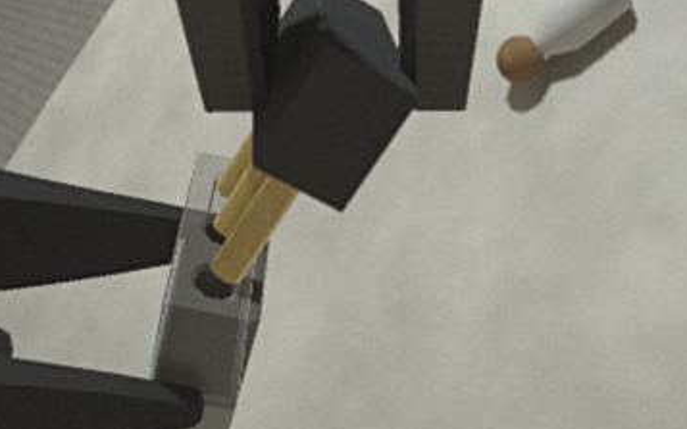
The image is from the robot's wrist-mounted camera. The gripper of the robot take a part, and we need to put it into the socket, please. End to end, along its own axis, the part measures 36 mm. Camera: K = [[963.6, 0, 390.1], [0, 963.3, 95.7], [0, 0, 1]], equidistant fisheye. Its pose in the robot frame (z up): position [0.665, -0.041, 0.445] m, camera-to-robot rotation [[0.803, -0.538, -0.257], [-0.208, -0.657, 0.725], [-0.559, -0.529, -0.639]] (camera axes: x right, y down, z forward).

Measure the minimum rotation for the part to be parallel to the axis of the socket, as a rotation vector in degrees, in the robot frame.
[7, -20, -5]
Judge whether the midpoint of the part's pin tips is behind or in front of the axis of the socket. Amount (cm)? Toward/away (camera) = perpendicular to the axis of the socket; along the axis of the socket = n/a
In front, 0.90 cm
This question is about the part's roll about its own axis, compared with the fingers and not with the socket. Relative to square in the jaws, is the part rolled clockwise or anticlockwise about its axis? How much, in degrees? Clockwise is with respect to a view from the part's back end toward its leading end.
Anticlockwise, 9°
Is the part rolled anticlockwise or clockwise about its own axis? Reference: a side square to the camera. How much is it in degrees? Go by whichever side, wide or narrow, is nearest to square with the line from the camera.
Anticlockwise, 14°
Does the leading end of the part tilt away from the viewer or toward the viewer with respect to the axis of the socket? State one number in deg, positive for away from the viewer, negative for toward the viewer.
-13
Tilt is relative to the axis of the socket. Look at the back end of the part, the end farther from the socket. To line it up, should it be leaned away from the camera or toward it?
Toward it
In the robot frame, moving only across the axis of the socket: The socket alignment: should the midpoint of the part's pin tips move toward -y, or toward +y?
+y
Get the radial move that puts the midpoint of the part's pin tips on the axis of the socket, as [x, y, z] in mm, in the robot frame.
[0.5, 8.7, -2.4]
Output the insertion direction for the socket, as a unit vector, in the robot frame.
[-0.79, -0.12, -0.60]
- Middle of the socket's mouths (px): [225, 229]
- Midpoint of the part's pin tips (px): [227, 229]
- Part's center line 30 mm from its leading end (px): [336, 61]
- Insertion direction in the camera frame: [-0.28, 0.82, 0.50]
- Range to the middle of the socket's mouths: 15.3 cm
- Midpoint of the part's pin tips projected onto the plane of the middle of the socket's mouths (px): [218, 267]
